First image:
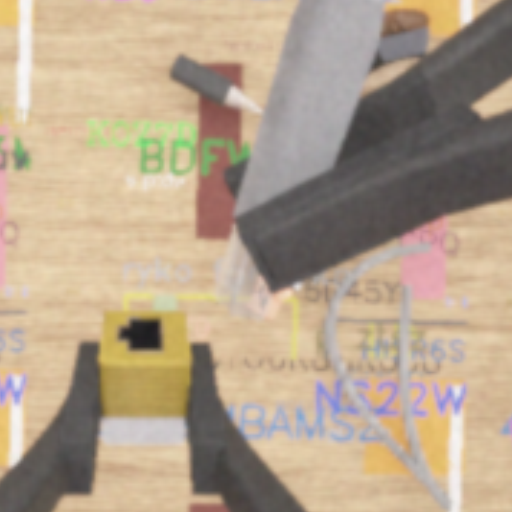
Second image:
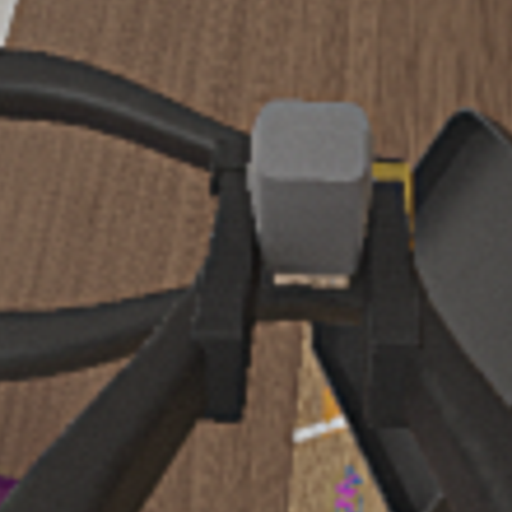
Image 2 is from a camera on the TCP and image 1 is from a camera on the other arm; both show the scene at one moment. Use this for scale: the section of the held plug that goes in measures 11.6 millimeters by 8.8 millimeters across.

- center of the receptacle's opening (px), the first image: [145, 334]
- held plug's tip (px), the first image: [243, 302]
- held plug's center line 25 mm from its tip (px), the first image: [282, 183]
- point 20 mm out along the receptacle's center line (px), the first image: [146, 253]
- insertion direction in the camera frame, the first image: [-0.04, 0.81, 0.59]
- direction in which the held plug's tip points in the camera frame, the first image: [-0.21, 0.79, 0.58]
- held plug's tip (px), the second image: [311, 265]
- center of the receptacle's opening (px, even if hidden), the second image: [359, 205]
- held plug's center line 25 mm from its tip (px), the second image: [311, 220]
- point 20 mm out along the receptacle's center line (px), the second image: [366, 150]
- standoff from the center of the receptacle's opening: 14.2 mm
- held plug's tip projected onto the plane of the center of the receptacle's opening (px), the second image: [310, 299]
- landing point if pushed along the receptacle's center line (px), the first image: [235, 359]
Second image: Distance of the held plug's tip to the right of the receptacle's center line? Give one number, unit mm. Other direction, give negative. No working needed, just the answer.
-7.5
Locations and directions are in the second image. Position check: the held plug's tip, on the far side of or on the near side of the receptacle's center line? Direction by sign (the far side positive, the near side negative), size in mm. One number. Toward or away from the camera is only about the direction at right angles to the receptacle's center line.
-19.5
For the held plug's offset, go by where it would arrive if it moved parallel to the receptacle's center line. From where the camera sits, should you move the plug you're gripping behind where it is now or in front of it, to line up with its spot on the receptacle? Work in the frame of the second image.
Behind
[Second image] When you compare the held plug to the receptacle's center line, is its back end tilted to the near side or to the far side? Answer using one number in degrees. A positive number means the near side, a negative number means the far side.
10
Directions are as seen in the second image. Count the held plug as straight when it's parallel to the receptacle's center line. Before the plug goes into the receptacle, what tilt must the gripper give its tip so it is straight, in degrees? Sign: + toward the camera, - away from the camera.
+10°
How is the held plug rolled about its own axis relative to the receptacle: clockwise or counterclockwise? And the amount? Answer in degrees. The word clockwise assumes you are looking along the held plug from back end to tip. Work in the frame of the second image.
1° clockwise
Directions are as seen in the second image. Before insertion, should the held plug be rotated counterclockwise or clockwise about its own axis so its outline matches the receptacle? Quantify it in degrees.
1° counterclockwise
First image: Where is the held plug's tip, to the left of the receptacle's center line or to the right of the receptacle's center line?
right
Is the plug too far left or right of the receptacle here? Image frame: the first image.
right
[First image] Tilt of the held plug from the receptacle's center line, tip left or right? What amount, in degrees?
10° left
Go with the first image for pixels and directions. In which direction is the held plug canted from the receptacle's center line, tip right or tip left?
left
